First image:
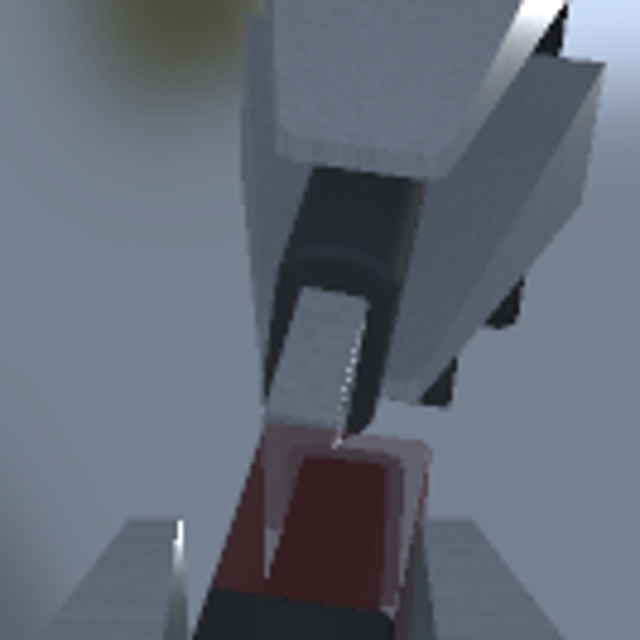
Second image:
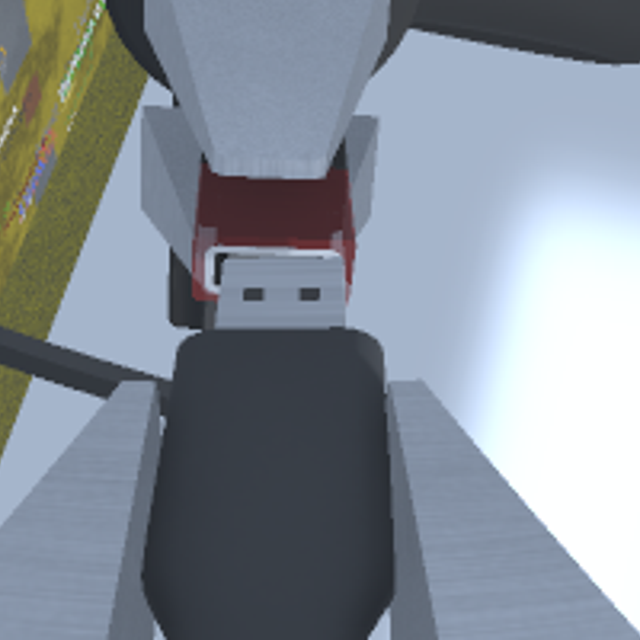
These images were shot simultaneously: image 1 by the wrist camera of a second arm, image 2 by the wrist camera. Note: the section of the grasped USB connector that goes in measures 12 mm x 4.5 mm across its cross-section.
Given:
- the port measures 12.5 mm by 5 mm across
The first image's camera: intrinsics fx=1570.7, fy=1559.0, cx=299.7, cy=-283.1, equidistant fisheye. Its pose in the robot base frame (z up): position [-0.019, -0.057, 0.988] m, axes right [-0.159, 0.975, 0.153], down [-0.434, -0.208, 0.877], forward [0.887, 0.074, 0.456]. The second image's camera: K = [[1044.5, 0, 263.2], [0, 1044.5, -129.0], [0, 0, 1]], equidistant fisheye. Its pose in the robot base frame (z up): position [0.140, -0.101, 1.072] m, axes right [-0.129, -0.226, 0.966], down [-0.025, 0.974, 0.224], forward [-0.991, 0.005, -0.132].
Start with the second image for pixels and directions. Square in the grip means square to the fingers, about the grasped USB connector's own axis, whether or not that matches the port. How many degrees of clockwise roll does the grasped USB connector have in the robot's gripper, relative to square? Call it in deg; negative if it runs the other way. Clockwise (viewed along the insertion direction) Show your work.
Across its tip, its midline runs from (225, 273) to (344, 271)
Square in the fingers, that would run from (224, 271) to (344, 274)
So it's rolled about 3° counterclockwise
Answer: -3
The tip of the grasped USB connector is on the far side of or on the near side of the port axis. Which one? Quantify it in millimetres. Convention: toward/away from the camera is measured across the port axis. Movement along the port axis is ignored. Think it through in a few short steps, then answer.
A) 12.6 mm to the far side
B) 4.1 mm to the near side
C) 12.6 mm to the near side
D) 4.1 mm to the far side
The second image: tip at (284, 273), port at (272, 272)
The first image: tip at (290, 477), port at (343, 530)
Let g be the gap along the axis, d the offset away from the second image's camera, and s the offset to the right in the second image
s ≈ 1.2 mm
In the second image it looks 0.1 mm out along the axis: 0.66 g + 0.75 d - 0.01 s = 0.1
In the first image it looks -4.0 mm across the axis (right is positive): 1.0 d + 0.08 s = -4.0
Solving: g = 4.8 mm, d = -4.1 mm
Answer: B
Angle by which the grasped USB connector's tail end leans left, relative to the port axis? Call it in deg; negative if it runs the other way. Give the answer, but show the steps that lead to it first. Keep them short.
Tip at (284, 273)
30 mm back along its center line: (271, 513)
If it were straight, that would be at (288, 514)
The difference has a component of 17.2 px left
At about 12.79 px/mm, that's 17.2 / 12.79 = 1.3 mm
Its tail end leans asin(1.3 / 30) = 2° that way, so its tip points right
Answer: 2
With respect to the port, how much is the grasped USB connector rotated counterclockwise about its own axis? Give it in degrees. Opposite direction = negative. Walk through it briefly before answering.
Across its tip, its midline runs from (225, 273) to (344, 271)
Matched to the port, that would run from (224, 268) to (344, 276)
So it's rolled about 7° counterclockwise
Answer: 7
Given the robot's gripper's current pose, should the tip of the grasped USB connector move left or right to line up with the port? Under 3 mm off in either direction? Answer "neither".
neither
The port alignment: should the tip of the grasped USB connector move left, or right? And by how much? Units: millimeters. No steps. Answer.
1.2 mm left
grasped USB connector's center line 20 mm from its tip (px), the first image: (346, 279)
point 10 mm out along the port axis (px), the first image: (371, 421)
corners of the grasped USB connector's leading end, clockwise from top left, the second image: (223, 257), (344, 254), (345, 287), (226, 289)
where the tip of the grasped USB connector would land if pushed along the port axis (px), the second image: (284, 242)
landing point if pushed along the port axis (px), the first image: (274, 531)
